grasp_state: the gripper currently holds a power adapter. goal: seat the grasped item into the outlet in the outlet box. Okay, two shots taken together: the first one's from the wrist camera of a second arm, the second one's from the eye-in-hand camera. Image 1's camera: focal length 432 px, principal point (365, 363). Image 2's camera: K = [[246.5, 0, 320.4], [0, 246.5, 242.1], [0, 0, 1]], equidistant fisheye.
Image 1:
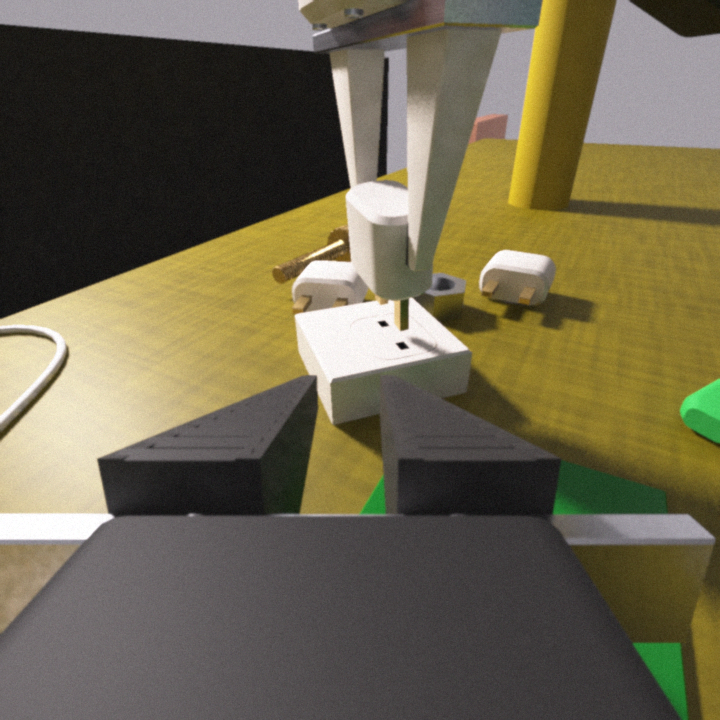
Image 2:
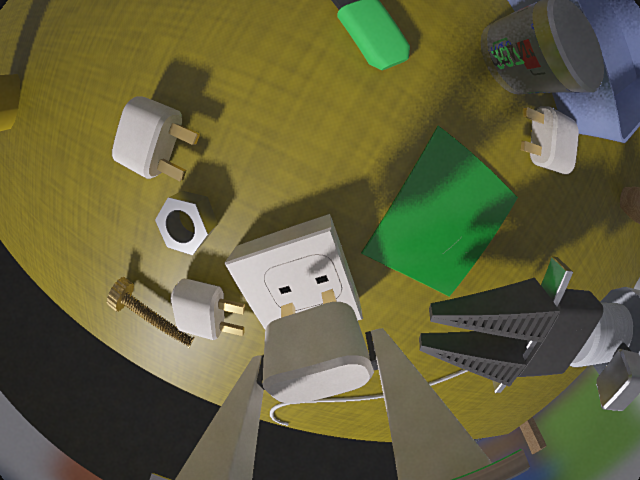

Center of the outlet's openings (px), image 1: (392, 334)
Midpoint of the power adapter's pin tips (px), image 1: (391, 314)
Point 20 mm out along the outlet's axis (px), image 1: (393, 293)
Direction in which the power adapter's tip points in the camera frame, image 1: [0.06, 0.76, 0.64]
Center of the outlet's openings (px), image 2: (303, 285)
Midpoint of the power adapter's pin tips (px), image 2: (307, 299)
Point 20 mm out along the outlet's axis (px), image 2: (300, 308)
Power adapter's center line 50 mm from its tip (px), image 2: (318, 384)
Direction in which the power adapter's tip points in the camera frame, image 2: [-0.12, -0.46, 0.88]
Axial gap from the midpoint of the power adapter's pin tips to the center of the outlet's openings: 12 mm
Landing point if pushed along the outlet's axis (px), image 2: (308, 286)
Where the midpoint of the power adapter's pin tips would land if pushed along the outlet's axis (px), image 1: (390, 337)
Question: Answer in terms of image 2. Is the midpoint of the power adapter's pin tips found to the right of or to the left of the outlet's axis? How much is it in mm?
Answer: Right, 3 mm
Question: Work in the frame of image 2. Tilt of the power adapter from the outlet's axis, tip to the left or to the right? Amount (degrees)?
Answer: Left, 7.3°
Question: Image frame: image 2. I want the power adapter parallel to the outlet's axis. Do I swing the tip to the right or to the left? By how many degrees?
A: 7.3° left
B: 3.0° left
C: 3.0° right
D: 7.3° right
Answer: D
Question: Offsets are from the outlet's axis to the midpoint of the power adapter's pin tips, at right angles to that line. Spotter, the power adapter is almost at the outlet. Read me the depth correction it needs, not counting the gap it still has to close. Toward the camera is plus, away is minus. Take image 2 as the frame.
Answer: +1 mm
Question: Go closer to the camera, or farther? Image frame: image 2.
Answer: Closer.
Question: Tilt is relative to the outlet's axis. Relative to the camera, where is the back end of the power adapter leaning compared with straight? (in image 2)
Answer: Away from the camera
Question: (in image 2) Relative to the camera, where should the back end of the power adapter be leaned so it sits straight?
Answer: Toward the camera
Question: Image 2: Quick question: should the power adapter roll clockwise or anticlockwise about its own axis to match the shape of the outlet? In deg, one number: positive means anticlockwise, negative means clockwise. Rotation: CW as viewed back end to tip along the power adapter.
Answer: 0.0
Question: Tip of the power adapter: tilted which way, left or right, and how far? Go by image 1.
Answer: 2.5° to the right
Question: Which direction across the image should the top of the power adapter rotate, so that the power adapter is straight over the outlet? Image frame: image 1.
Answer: Right
